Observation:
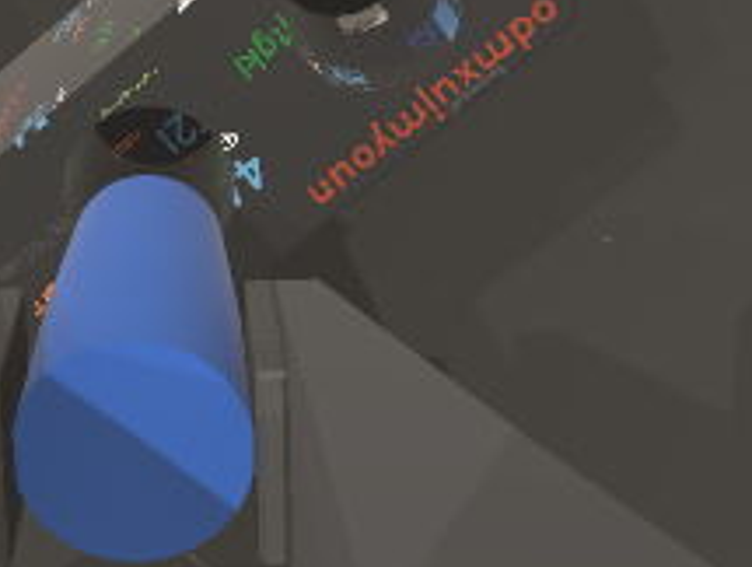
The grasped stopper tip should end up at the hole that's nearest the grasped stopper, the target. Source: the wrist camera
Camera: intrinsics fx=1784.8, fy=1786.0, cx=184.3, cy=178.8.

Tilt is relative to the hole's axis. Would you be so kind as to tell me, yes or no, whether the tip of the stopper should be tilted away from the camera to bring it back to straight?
Yes
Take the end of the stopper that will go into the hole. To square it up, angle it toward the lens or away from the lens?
Away from the lens
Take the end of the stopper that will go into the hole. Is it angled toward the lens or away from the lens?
Toward the lens
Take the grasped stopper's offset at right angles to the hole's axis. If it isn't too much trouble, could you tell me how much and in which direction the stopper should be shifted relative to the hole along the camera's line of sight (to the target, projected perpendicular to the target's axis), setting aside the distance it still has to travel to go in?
3 mm toward the camera
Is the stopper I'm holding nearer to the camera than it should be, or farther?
It's farther than it should be.
